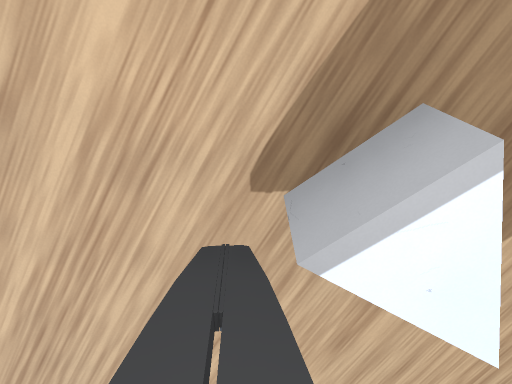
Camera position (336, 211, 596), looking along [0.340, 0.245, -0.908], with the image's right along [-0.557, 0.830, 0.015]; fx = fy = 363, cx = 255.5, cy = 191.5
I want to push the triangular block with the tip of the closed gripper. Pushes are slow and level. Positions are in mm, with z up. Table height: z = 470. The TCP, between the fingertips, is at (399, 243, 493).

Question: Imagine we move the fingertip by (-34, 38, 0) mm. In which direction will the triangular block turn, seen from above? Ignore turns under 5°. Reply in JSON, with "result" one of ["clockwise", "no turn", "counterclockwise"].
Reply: {"result": "clockwise"}

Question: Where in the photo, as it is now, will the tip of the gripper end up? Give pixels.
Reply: (379, 233)
